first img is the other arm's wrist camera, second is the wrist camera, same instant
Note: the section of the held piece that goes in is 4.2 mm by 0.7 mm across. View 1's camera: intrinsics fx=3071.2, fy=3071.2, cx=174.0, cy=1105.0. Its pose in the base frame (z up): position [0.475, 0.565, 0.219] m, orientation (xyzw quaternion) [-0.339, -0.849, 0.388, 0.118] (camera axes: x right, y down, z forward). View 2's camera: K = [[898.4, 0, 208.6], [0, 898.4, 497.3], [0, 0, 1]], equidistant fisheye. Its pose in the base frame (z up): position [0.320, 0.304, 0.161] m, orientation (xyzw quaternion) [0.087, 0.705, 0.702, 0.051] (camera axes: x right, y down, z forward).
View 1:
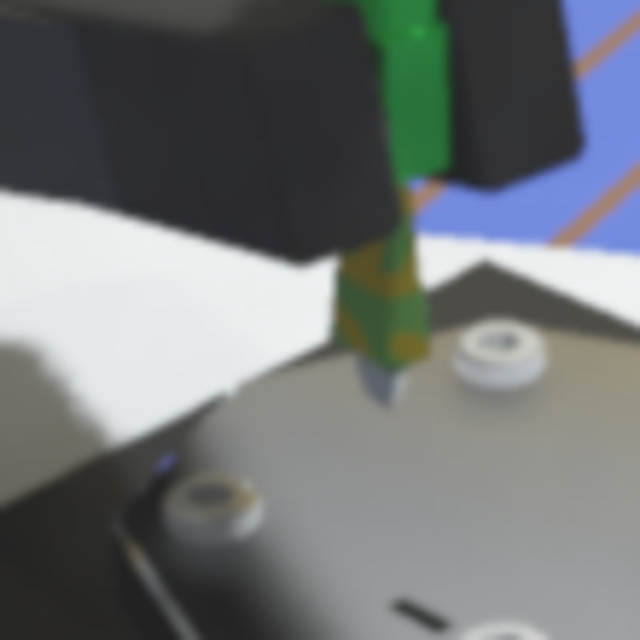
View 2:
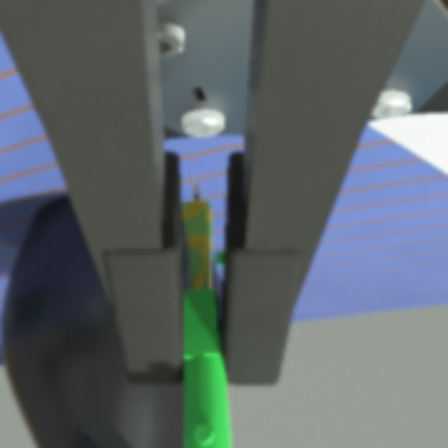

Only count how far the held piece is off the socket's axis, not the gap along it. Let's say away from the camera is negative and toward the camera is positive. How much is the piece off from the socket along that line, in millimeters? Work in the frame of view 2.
+3 mm
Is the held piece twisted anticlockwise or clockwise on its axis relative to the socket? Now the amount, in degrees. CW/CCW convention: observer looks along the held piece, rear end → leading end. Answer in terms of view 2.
Hard to tell from this view: somewhere between 24 deg clockwise and 8 deg anticlockwise. A closer look or another angle would help.
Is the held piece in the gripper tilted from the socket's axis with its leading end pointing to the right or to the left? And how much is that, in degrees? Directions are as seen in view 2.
0 deg
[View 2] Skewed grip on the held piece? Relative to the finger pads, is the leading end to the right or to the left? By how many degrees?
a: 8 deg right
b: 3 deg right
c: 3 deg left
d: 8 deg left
c
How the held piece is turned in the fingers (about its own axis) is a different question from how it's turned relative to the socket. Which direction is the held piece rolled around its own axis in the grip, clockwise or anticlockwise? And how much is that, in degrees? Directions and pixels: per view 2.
Hard to tell from this view: probably between 11 deg clockwise and 21 deg anticlockwise. A closer look or another angle would help.
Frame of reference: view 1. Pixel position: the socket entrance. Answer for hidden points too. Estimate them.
(420, 615)
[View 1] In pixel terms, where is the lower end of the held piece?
(379, 401)
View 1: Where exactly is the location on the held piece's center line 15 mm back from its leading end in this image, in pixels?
(377, 198)
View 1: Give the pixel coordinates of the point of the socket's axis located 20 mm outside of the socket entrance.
(418, 363)
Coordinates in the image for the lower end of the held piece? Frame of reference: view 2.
(196, 180)
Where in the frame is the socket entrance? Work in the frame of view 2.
(199, 94)
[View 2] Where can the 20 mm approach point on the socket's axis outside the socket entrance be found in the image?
(205, 211)
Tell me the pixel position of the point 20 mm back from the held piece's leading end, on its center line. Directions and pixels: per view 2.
(202, 309)
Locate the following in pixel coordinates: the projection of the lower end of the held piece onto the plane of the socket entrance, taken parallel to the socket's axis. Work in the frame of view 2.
(191, 86)
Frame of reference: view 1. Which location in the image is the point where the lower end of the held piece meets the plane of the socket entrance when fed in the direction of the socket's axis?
(383, 601)
